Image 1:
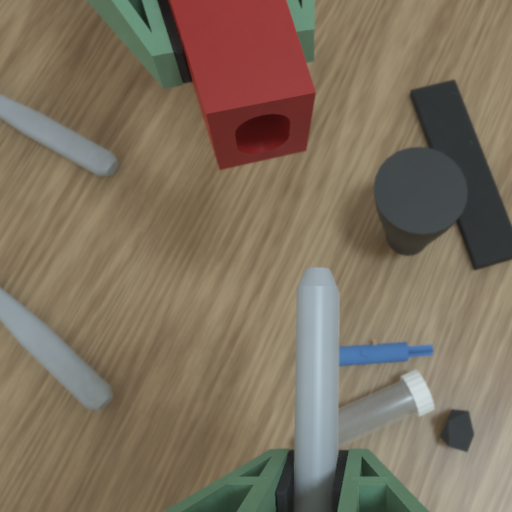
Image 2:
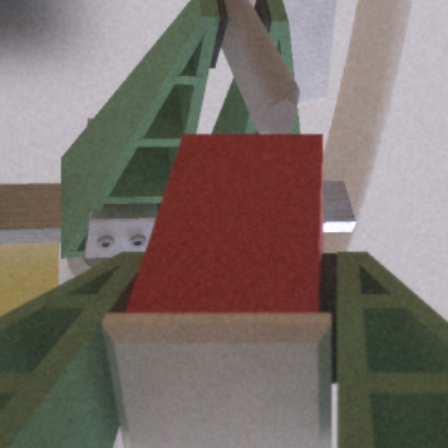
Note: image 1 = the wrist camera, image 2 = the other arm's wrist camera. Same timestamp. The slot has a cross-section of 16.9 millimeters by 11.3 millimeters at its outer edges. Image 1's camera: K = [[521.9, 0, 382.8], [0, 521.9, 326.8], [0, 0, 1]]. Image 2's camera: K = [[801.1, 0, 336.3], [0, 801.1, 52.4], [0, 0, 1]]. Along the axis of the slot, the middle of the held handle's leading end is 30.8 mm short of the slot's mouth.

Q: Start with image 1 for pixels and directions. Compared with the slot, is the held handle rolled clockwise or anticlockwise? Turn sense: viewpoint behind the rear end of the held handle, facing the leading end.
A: Anticlockwise
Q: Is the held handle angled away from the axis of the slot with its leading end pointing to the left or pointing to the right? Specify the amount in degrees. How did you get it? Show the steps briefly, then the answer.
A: Leading end at (318, 271)
30 mm back along its center line: (317, 422)
If it were straight, that would be at (364, 414)
The difference has a component of 47.3 px to the left
At about 5.09 px/mm, that's 47.3 / 5.09 = 9.3 mm
Its rear end leans asin(9.3 / 30) = 18° that way, so its leading end points to the right
Answer: Right, 18 degrees
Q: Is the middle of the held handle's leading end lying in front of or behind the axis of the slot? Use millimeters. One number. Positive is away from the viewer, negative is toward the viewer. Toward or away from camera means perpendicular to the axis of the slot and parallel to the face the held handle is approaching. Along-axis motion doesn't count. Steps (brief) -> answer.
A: Image 1: leading end at (318, 271), slot at (263, 135)
Image 2: leading end at (282, 119), slot at (256, 205)
Let g be the gap along the axis, d the offset away from image 1's camera, and s the offset to the right in image 1
s ≈ 2.4 mm
In image 1 it looks 27.0 mm out along the axis: 0.91 g + 0.41 d = 27.0
In image 2 it looks 16.6 mm out along the axis: 0.61 g + 0.79 d + 0.02 s = 16.6
Solving: g = 31.0 mm, d = -3.0 mm
Answer: -3.0
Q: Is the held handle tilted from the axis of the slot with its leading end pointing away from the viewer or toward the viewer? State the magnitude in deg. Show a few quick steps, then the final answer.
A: If it were straight, the held handle would be seen about 81° from end-on
It's seen about 80° from end-on
Its rear end leans 81 - 80 = 1° toward the viewer, so its leading end points away from the viewer
Answer: Away, 1 degree
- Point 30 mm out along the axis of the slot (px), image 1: (306, 272)
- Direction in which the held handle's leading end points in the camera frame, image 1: [0.00, -1.00, 0.07]
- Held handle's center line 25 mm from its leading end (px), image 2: (253, 60)
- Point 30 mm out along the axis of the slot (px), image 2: (271, 107)
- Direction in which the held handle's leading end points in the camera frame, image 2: [0.31, 0.44, -0.84]
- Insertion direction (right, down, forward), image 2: [0.00, 0.44, -0.90]
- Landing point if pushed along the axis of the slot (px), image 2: (270, 221)
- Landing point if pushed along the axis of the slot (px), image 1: (272, 126)
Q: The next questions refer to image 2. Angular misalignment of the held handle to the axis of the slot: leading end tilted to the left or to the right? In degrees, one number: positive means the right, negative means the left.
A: 18
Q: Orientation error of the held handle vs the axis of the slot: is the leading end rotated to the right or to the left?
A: Right
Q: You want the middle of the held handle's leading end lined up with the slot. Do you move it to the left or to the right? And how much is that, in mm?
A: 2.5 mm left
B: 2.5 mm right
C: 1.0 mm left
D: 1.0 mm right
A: A
